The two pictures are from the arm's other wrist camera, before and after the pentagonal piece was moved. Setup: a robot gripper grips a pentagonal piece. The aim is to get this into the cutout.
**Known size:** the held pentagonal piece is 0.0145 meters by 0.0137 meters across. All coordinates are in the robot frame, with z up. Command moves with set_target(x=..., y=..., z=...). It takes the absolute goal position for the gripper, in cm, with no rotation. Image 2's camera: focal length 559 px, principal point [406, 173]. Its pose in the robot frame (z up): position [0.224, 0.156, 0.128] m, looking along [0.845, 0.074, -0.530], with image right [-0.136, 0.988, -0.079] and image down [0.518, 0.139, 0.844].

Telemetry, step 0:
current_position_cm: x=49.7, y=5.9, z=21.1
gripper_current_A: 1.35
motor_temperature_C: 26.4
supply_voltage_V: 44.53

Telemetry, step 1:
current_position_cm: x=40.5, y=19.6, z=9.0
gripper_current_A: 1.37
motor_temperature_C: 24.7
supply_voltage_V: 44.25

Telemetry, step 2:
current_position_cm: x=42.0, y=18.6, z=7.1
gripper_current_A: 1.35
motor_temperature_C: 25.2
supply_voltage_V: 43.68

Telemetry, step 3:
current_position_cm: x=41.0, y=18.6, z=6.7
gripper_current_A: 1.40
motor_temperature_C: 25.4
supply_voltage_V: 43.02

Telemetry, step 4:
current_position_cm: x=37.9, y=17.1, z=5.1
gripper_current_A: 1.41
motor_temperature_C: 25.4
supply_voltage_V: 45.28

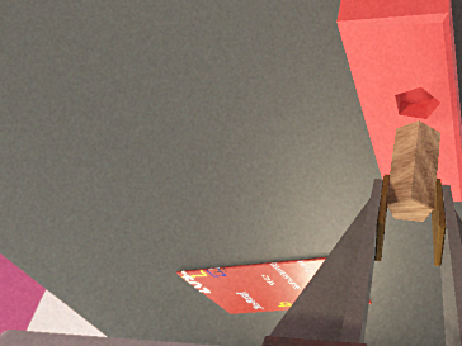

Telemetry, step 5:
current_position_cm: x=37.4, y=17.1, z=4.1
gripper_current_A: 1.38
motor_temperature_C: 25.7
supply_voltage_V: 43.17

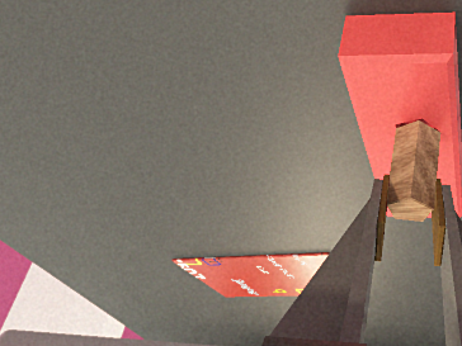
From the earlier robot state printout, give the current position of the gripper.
x=37.4, y=17.1, z=4.1
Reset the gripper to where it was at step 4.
set_target(x=37.9, y=17.1, z=5.1)
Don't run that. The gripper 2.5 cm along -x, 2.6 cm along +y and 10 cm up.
set_target(x=34.9, y=19.7, z=14.1)
